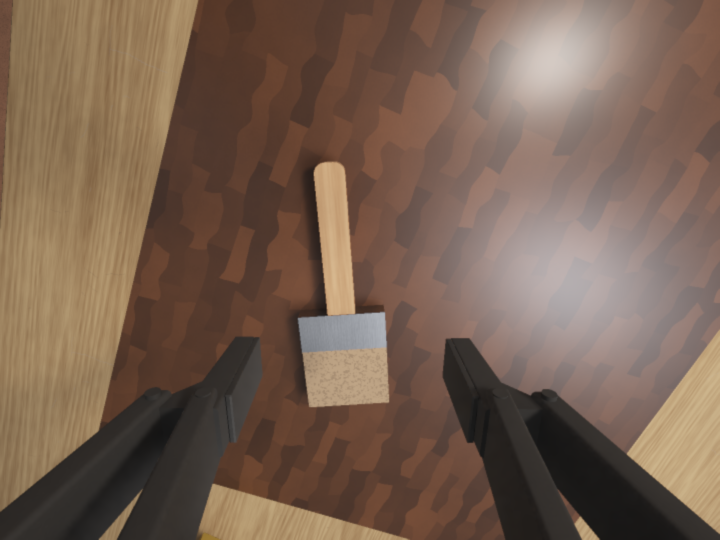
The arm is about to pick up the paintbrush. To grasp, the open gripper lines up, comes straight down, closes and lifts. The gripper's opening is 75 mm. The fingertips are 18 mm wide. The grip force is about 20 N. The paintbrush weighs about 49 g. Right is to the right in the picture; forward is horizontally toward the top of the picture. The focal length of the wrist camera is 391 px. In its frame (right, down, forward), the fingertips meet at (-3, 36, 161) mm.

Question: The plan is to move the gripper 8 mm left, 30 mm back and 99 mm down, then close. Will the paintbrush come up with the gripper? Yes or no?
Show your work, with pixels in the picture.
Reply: Open fingertips: (287, 320) and (398, 320)
Their height above the table: 9 mm
Way in: clear.
The fingers overlap it by 4 mm from their tips.
Width at the pads: 58 mm
Once gripped, the pads press on it head-on.
Weight: about 49 g
Center of mass: (342, 319), 1 mm horizontally from the middle of where it's gripped
The pads can hold that.
Answer: Yes
